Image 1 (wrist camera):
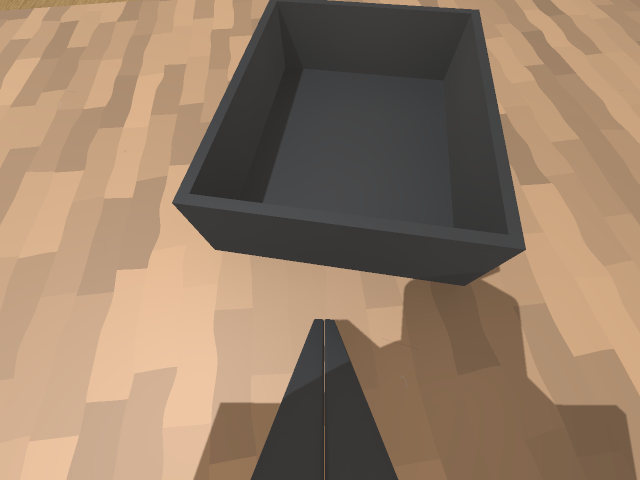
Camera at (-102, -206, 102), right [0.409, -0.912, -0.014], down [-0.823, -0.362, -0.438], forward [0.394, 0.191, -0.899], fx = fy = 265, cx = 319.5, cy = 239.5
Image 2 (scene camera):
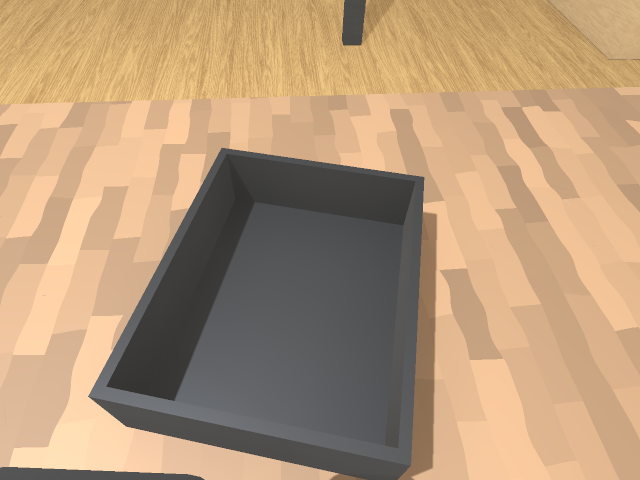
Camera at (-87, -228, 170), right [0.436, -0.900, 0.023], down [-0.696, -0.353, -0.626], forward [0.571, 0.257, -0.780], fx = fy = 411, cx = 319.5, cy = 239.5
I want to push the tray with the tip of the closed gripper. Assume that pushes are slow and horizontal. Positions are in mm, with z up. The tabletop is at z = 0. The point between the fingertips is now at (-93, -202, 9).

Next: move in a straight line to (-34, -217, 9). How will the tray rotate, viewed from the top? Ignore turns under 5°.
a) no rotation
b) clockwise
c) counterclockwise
c

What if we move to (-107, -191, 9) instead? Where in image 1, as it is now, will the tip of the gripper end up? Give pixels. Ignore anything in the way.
(274, 366)

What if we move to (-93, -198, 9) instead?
(314, 332)
